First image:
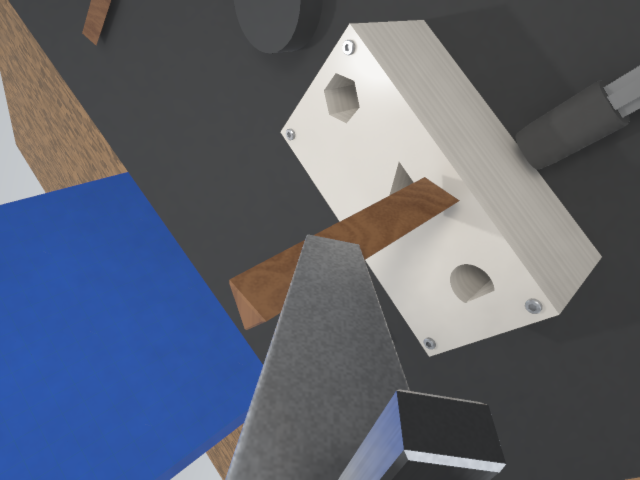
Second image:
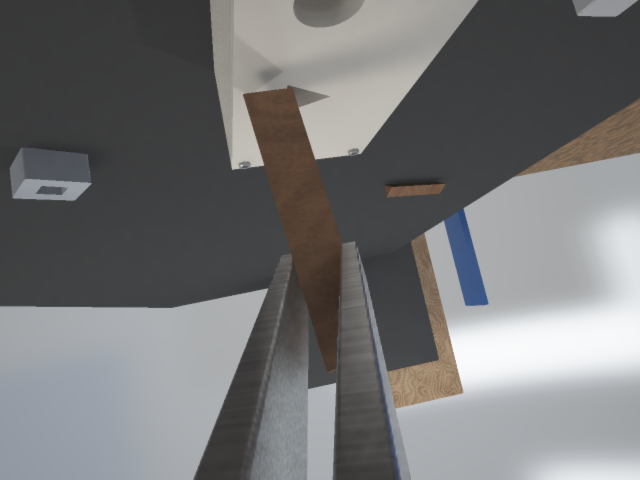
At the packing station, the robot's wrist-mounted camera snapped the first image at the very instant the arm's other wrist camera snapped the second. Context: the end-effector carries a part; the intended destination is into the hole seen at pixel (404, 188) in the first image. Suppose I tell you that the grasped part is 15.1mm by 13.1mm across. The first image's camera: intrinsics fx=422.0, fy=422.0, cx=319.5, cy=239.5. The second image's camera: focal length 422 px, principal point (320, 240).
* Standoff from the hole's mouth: 4.5 mm
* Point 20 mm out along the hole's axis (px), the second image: (311, 155)
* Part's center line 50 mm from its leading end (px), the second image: (314, 257)
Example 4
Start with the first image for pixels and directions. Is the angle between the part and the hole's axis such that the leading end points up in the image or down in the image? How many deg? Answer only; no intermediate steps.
Up, 1°
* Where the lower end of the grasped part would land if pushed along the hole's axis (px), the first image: (445, 194)
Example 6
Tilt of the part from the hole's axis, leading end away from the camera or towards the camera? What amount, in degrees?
Towards, 6°
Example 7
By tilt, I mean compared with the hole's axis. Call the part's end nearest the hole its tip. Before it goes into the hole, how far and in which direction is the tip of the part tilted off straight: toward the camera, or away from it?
6° toward the camera
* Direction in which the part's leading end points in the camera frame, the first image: [0.74, -0.40, 0.54]
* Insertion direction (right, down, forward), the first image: [0.70, -0.35, 0.62]
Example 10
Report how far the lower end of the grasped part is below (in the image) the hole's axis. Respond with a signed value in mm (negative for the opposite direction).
8.7
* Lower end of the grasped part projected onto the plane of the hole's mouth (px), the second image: (262, 84)
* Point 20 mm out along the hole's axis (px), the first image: (371, 204)
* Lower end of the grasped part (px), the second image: (265, 97)
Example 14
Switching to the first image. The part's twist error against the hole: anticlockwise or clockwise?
The twist error is anticlockwise.
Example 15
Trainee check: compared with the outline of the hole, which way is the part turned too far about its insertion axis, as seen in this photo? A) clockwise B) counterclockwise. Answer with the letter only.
B
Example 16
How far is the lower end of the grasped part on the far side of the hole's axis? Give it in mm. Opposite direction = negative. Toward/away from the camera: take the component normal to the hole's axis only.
-14.9
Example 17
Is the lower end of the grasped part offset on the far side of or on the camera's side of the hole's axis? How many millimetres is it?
Camera's side, 14.9 mm
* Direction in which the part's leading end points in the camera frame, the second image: [-0.30, -0.95, 0.13]
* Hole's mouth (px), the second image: (299, 99)
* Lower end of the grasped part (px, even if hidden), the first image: (438, 197)
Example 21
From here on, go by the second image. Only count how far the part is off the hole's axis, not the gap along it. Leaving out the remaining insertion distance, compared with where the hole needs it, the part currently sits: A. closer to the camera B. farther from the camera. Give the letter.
A
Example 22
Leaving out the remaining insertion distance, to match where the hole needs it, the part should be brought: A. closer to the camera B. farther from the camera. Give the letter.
B
